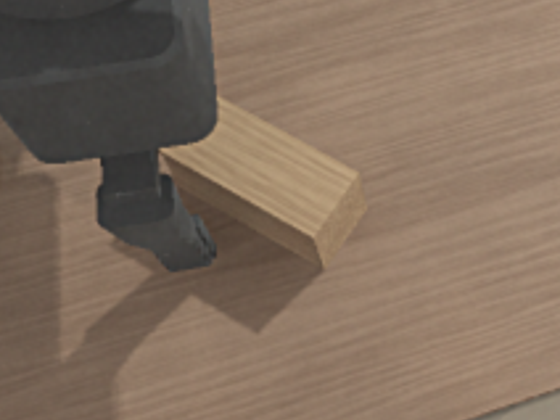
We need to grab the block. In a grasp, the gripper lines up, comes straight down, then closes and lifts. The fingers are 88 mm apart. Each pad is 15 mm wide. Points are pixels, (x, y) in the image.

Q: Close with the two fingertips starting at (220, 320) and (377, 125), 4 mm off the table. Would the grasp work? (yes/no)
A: yes
